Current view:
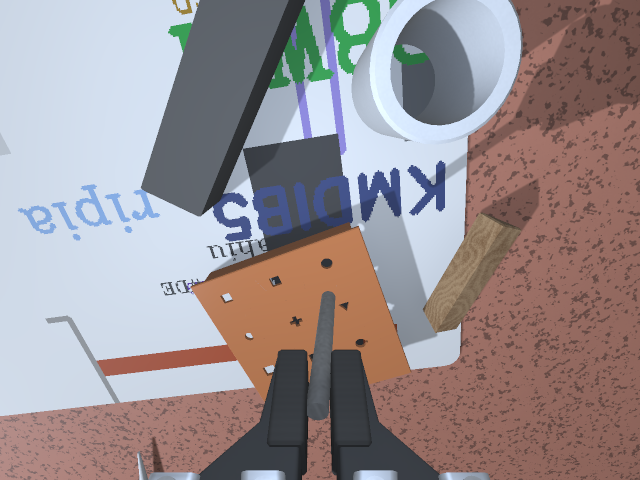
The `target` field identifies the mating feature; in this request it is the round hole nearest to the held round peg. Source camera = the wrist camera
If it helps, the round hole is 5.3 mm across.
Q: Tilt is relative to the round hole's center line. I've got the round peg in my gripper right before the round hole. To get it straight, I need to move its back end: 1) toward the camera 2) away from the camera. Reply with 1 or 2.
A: 2
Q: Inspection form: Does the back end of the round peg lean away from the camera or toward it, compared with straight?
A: The back end leans 2° toward the camera.
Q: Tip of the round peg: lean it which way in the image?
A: Left
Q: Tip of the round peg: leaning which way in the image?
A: Right
